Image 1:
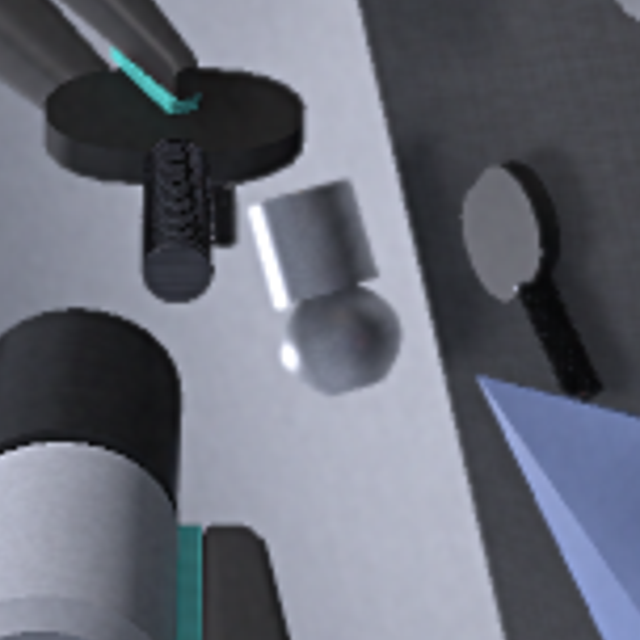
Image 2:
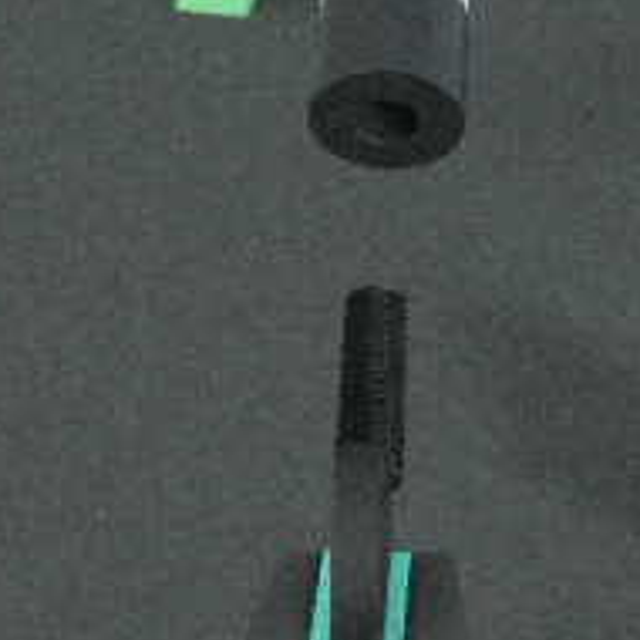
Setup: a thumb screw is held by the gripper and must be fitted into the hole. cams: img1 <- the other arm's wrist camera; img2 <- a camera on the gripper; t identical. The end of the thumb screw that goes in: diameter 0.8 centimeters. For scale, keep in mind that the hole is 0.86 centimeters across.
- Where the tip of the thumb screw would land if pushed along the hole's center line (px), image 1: (173, 393)
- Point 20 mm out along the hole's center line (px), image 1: (91, 279)
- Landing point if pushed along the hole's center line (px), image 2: (386, 165)
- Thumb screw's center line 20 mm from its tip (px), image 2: (370, 448)
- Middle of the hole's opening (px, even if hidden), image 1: (78, 395)
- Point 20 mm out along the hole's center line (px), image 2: (377, 254)

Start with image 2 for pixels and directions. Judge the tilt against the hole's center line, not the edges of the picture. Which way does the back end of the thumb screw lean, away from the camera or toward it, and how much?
Toward the camera, 2 degrees.

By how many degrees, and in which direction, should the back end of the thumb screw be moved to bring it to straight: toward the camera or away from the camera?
2°, away from the camera

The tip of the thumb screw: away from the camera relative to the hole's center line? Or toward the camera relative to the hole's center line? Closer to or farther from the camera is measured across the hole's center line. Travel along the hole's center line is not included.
Away

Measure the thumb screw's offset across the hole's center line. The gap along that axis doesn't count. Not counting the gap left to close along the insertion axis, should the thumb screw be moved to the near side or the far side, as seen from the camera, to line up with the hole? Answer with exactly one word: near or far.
near
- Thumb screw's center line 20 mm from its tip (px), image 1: (176, 182)
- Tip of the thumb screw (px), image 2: (376, 299)
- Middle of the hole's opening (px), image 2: (386, 122)
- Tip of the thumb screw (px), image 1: (177, 274)
